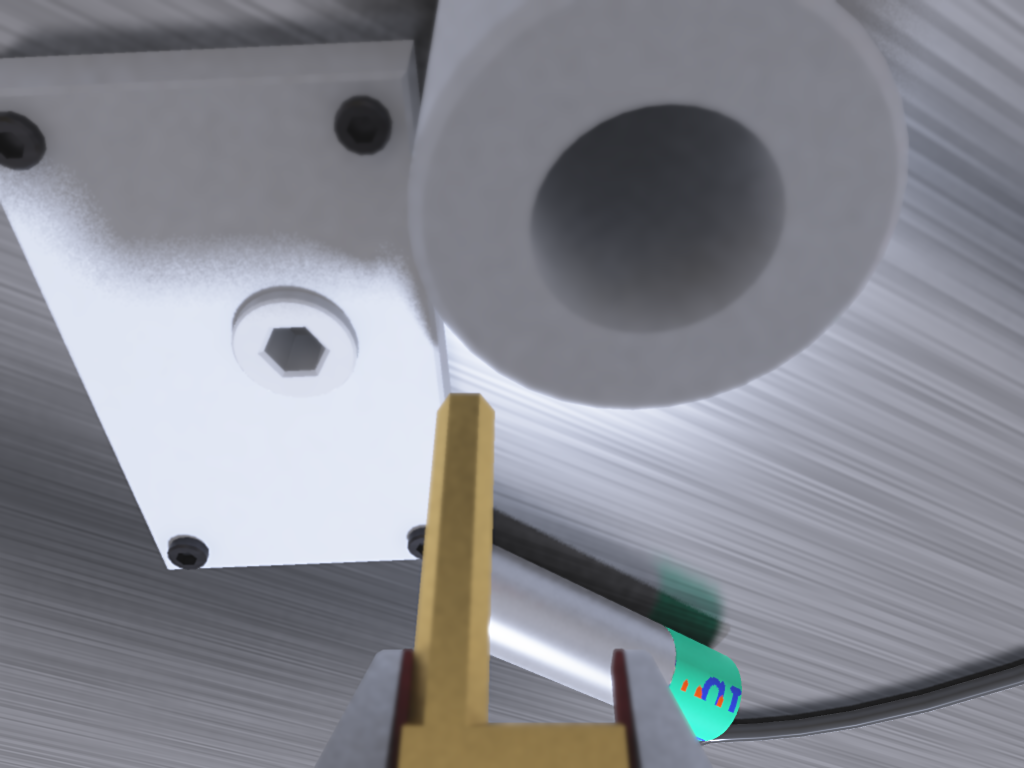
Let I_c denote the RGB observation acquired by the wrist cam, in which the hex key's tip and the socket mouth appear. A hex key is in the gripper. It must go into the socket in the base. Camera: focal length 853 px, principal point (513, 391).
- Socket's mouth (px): (294, 352)
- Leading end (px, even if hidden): (466, 408)
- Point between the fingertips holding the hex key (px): (513, 658)
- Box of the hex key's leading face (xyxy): [442, 392, 489, 423]
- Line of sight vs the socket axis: 38 degrees
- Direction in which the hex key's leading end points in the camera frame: [0.00, -0.68, 0.73]
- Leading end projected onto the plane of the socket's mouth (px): (467, 376)
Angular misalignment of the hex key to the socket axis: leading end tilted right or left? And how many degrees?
0 degrees
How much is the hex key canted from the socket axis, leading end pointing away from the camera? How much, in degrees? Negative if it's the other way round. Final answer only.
-4
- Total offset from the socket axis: 23.6 mm
